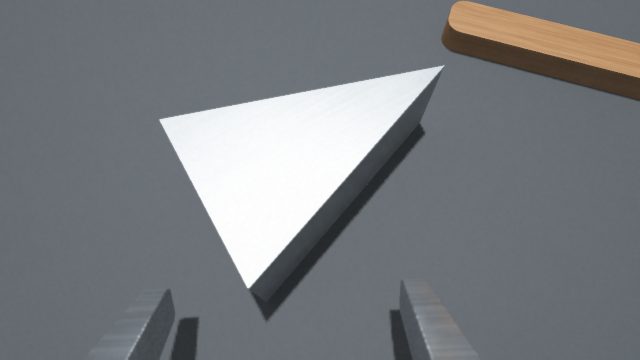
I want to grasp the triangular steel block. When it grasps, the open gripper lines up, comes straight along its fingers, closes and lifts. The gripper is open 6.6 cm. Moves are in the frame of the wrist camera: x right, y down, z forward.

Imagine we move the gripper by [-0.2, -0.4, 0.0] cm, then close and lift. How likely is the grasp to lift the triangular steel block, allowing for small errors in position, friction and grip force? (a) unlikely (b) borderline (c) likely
a

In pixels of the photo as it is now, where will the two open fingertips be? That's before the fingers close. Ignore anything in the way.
[165, 286] and [392, 278]

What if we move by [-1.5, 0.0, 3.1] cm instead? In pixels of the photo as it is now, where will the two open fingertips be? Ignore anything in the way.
[161, 276] and [341, 269]

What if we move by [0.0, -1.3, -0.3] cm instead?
[169, 257] and [401, 249]
